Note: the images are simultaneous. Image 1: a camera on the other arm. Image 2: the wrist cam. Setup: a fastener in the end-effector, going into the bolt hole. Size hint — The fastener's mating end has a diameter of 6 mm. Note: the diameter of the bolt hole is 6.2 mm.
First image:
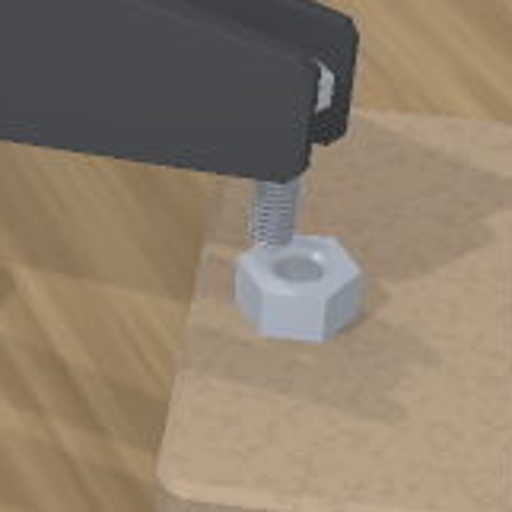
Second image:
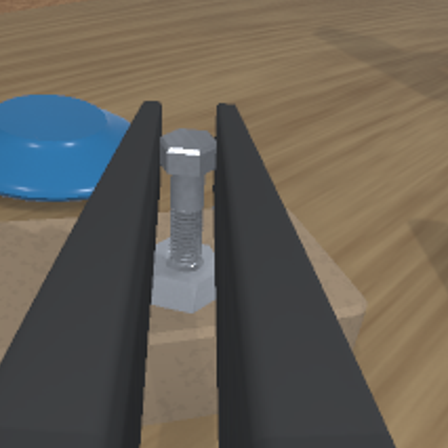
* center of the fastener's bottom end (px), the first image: (270, 236)
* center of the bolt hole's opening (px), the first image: (299, 264)
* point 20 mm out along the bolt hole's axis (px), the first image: (309, 131)
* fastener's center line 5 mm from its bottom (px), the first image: (274, 201)
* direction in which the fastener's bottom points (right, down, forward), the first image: [-0.07, 0.88, 0.48]
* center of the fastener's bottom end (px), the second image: (185, 259)
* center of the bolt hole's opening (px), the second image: (183, 259)
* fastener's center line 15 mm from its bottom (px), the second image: (187, 186)
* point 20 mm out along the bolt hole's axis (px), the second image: (197, 166)
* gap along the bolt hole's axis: 3.0 mm
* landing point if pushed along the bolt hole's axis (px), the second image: (183, 272)
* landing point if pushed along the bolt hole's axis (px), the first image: (269, 255)

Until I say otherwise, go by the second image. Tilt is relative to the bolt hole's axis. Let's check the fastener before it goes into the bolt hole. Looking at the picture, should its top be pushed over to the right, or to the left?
Right

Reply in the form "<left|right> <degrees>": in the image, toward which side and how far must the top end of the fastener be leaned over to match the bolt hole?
right 6

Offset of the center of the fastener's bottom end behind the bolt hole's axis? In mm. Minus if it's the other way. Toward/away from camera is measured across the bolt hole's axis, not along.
-4.2

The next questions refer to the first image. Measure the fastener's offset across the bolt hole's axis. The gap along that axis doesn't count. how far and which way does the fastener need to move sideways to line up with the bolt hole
3.9 mm right

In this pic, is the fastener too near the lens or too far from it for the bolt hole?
Too far

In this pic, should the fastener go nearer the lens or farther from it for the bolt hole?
Nearer
